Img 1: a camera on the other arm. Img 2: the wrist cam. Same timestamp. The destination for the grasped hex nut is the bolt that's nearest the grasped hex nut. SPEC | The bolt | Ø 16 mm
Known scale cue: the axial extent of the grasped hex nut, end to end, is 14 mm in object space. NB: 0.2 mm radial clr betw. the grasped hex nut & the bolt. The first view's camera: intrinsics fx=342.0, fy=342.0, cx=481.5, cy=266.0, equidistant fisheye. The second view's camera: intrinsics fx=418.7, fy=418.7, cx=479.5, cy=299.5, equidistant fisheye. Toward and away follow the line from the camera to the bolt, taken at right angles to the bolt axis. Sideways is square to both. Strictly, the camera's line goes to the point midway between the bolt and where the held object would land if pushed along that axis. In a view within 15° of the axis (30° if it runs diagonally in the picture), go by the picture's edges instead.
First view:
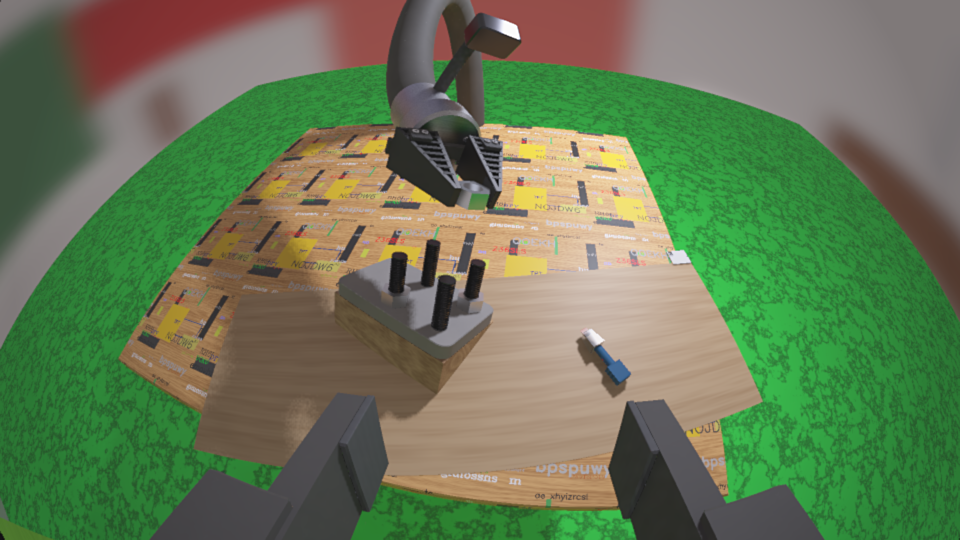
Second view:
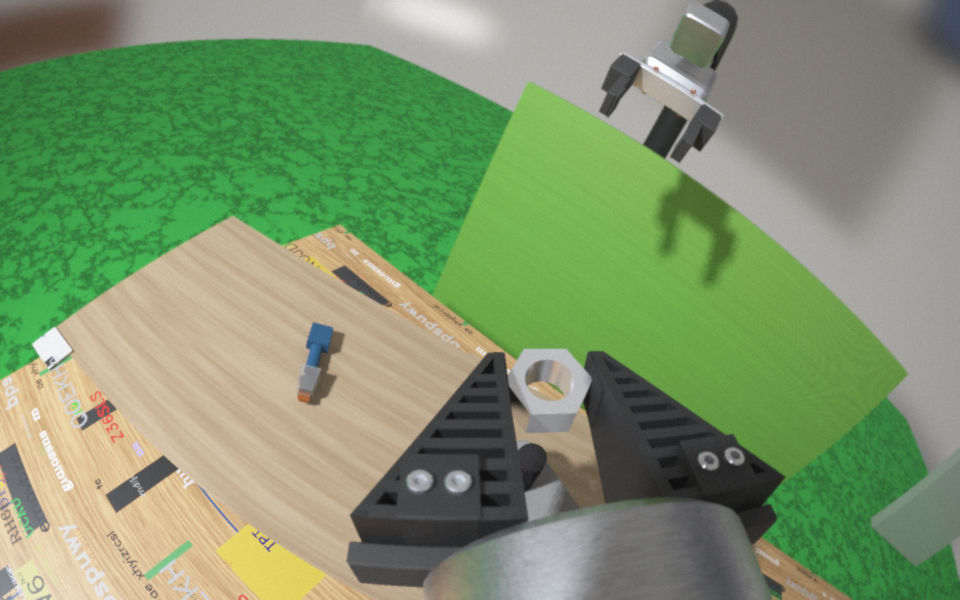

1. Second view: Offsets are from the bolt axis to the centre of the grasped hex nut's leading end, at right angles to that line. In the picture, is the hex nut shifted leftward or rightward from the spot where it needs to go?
It's shifted leftward.
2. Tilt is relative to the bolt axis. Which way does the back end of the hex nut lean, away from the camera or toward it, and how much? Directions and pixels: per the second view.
Away from the camera, 5 degrees.
